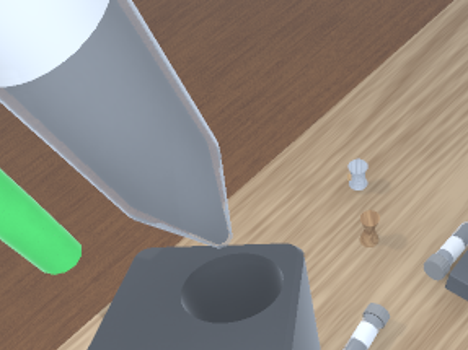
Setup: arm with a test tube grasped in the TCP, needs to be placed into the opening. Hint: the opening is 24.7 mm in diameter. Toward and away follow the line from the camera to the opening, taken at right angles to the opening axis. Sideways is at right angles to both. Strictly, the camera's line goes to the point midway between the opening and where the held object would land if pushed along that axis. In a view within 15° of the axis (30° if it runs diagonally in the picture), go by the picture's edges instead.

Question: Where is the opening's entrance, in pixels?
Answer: (232, 285)

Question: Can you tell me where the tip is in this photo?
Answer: (221, 237)

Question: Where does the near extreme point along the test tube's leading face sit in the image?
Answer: (225, 246)

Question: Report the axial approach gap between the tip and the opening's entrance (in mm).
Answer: 10.0

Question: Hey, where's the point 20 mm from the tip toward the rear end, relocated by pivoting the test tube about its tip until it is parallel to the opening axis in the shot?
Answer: (183, 135)

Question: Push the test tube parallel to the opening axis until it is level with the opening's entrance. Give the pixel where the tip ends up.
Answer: (235, 274)

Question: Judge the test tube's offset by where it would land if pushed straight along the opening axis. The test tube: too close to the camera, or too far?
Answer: Too far

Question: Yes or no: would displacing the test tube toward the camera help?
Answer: Yes

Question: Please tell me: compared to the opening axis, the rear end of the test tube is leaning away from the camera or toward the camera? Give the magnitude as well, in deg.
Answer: 16 degrees toward

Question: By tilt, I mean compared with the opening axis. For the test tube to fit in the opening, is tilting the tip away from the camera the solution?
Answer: No

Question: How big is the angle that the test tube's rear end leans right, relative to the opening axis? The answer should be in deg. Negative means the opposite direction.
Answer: -15
